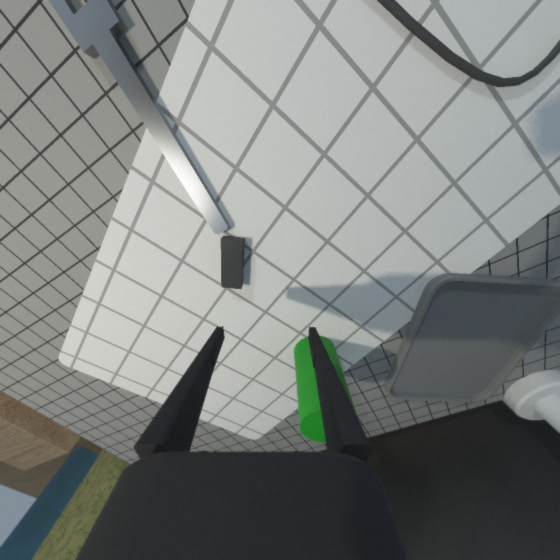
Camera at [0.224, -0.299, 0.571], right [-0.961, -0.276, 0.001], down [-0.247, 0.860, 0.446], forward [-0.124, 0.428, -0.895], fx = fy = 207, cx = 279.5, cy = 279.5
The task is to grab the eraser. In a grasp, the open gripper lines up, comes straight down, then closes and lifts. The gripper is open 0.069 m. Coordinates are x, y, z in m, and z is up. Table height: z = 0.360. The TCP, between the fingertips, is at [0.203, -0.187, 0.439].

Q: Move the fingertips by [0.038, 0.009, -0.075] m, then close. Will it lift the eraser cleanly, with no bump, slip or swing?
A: Yes

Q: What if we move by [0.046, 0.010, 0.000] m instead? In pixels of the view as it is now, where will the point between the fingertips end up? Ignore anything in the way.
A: [208, 329]

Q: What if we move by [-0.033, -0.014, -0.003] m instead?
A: [309, 325]

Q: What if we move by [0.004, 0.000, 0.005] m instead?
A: [261, 335]

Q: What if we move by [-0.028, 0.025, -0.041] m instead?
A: [288, 329]
